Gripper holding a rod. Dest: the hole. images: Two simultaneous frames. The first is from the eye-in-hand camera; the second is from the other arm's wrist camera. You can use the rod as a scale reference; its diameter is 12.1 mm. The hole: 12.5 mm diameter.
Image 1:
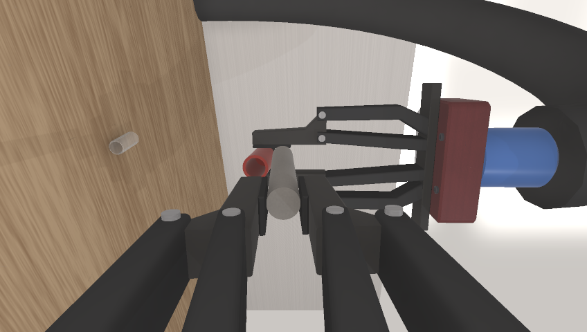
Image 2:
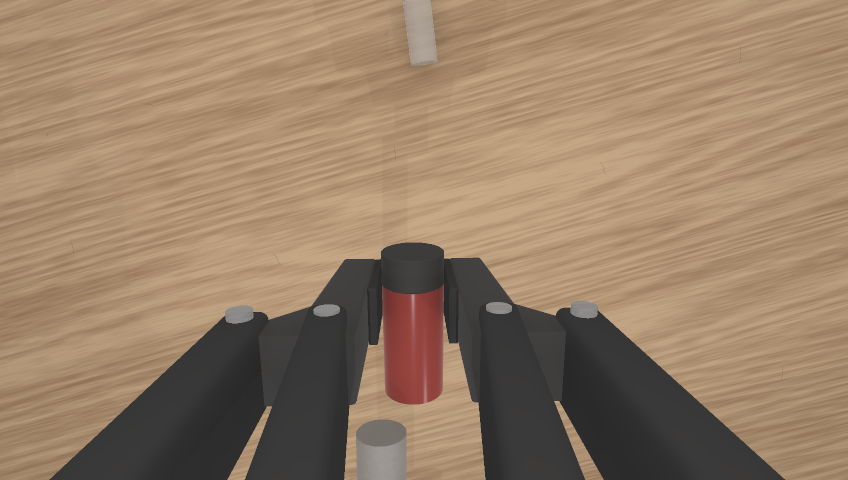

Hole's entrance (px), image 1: [255, 167]
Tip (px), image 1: [282, 155]
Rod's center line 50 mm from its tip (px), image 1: [283, 178]
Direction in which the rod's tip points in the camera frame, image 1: [-0.03, -0.23, 0.97]
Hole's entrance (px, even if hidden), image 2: [413, 387]
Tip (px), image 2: [381, 432]
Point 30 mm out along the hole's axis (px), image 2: [414, 477]
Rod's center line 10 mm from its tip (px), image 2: [381, 470]
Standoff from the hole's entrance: 1.2 mm
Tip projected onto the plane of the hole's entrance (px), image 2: [381, 428]
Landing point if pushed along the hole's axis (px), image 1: [282, 155]
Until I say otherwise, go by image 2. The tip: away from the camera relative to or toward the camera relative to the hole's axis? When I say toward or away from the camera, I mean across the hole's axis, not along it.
Toward
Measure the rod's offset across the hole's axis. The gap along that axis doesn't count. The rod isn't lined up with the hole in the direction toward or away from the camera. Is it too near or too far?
Too near
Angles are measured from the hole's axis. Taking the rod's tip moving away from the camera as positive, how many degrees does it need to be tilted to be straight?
-7°
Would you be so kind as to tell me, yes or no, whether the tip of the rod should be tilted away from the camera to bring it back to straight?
No
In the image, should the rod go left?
No
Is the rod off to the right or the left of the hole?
It's off to the left.
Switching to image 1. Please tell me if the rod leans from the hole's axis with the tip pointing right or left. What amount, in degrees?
Left, 7 degrees
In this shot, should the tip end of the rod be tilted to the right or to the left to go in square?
It should be tilted to the right.
